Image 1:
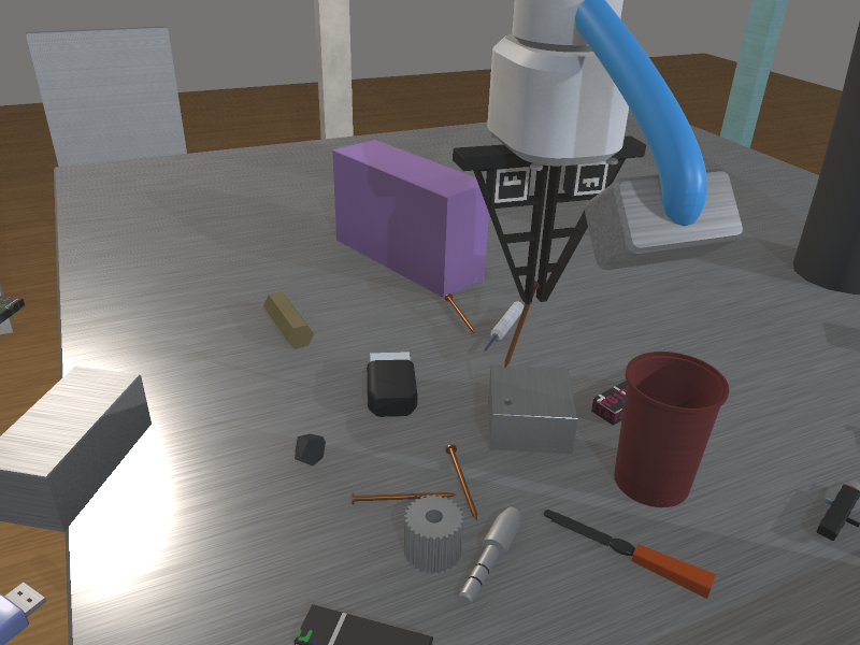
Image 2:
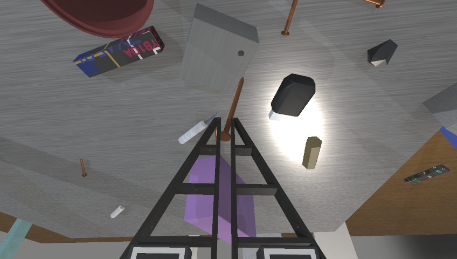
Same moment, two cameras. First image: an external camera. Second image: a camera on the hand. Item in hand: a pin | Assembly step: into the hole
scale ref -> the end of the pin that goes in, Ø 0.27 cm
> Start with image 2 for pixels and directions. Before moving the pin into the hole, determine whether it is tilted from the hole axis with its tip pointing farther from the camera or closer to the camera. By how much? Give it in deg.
Farther, 3°
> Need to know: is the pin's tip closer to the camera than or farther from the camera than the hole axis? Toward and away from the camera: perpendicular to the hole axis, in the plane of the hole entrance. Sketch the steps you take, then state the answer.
Image 2: tip at [243, 77], hole at [241, 53]
Image 1: tip at [504, 368], hole at [508, 402]
Let g be the gap along the axis, d the offset away from image 2's camera, and s the offset to the right in image 2
s ≈ 0.2 mm
In image 2 it looks 14.0 mm out along the axis: 0.49 g + 0.87 d = 14.0
In image 1 it looks 17.2 mm out along the axis: 0.8 g + 0.5 d - 0.34 s = 17.2
Solving: g = 17.8 mm, d = 6.1 mm
Answer: Farther
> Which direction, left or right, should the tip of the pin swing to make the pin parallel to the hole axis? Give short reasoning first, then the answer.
Tip at [243, 77]
50 mm back along its center line: [224, 136]
If it were straight, that would be at [248, 141]
The difference has a component of 23.1 px left
At about 2.14 px/mm, that's 23.1 / 2.14 = 10.8 mm
Its rear end leans asin(10.8 / 50) = 12° that way, so its tip points right
Answer: Left
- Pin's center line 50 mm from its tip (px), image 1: [535, 283]
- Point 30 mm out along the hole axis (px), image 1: [512, 354]
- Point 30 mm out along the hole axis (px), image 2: [243, 81]
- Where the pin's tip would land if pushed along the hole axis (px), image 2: [241, 61]
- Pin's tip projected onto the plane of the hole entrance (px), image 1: [502, 396]
